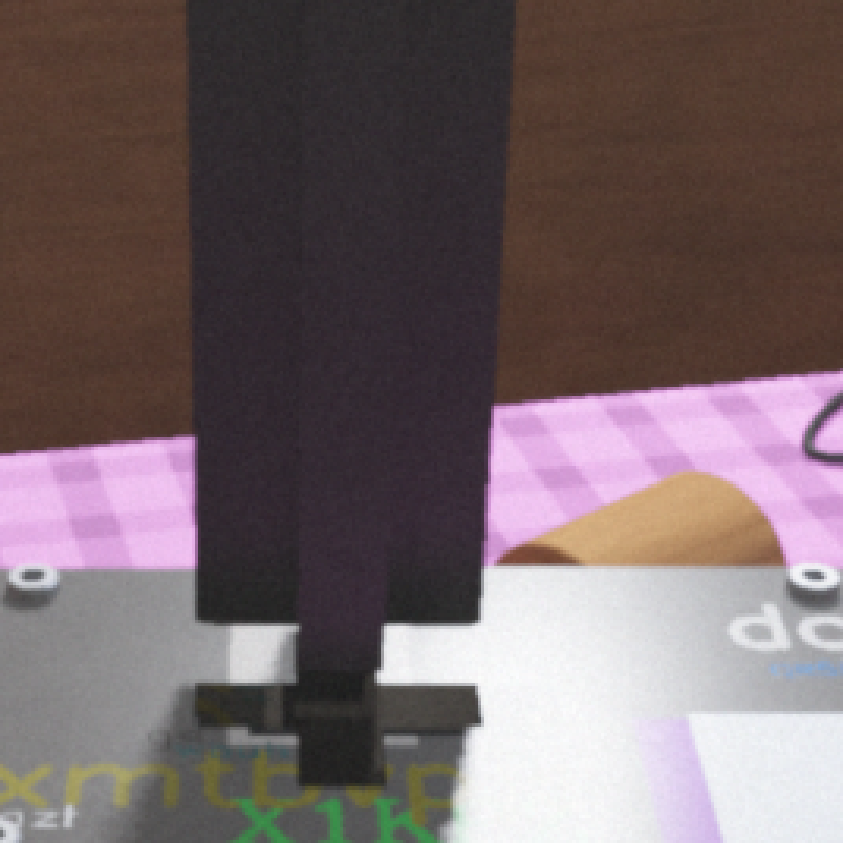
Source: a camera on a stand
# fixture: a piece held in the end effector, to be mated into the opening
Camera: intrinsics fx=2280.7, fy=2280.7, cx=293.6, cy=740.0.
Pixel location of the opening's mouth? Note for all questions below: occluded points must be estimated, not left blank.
x=338, y=705
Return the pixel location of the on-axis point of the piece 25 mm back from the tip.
x=342, y=413
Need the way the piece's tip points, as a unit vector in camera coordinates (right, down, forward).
[-0.01, 0.86, 0.51]
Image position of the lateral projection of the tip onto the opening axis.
x=339, y=653
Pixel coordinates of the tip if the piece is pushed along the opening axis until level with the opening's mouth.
x=337, y=662
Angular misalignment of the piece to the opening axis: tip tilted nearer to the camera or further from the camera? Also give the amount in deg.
nearer, 3 degrees
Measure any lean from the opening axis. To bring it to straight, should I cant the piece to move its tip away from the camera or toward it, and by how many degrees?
Tip away from the camera, 3°
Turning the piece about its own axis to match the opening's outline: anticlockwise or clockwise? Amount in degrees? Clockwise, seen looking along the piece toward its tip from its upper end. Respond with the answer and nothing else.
anticlockwise, 1 degree
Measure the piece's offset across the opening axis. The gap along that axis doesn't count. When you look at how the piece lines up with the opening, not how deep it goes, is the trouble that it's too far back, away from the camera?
Yes
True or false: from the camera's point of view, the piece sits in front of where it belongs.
False
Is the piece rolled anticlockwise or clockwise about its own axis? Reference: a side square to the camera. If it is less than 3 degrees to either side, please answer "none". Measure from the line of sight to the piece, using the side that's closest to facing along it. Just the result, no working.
none
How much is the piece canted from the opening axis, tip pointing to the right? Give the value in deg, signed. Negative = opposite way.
0
